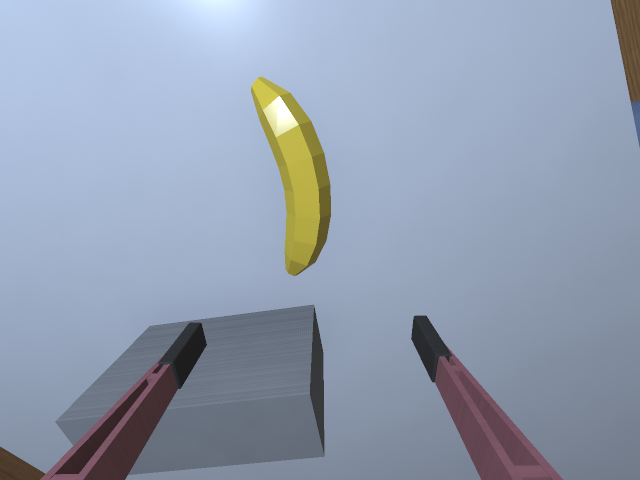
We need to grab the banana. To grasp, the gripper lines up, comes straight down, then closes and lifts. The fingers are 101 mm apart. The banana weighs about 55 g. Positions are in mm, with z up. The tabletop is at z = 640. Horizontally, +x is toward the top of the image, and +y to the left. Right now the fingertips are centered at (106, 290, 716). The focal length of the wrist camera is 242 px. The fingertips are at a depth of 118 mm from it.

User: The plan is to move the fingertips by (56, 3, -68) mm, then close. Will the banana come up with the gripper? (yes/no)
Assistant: yes
